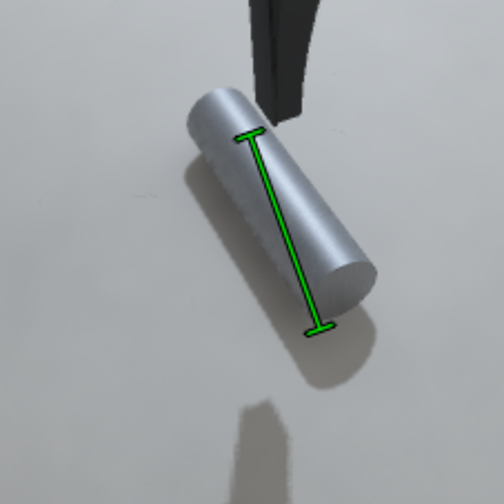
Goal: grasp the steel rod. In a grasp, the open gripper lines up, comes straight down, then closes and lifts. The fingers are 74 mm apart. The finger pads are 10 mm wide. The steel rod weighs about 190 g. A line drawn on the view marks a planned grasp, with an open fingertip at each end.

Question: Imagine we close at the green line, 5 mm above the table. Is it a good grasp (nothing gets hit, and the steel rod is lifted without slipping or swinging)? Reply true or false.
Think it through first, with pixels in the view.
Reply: Open fingertips: (249, 134) and (320, 329)
Way in: a finger hits the steel rod at (230, 98).
Answer: false
